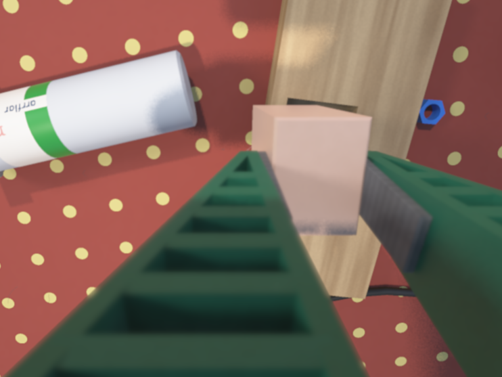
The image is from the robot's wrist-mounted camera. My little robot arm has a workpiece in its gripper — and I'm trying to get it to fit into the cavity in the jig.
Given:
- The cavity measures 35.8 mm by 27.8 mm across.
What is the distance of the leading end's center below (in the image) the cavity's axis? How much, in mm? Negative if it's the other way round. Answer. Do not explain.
-0.4

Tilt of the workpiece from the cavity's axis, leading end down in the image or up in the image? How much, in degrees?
0°

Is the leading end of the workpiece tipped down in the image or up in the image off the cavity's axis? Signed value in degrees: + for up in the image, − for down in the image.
0

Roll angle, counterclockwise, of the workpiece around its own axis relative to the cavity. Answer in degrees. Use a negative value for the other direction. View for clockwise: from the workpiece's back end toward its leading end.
7

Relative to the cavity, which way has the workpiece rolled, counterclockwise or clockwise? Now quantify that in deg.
7° counterclockwise

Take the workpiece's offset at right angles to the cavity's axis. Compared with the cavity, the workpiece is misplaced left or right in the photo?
Left

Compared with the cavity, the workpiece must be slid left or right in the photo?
Right

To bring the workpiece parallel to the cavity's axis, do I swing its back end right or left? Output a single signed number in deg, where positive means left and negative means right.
0

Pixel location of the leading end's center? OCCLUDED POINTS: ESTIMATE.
(282, 147)

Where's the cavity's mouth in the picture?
(313, 147)

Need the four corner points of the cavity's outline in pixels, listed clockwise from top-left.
(287, 97), (358, 106), (337, 193), (271, 185)

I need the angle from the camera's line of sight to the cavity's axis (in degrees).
20

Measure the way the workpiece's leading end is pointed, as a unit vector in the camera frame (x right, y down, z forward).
[0.00, -0.28, 0.96]

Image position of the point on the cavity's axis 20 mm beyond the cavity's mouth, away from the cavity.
(330, 158)

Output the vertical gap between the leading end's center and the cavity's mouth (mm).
1.9

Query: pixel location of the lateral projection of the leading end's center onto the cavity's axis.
(315, 148)

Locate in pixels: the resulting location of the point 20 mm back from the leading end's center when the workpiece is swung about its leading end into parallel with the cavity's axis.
(294, 158)

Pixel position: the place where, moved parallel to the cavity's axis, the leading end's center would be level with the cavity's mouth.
(281, 146)
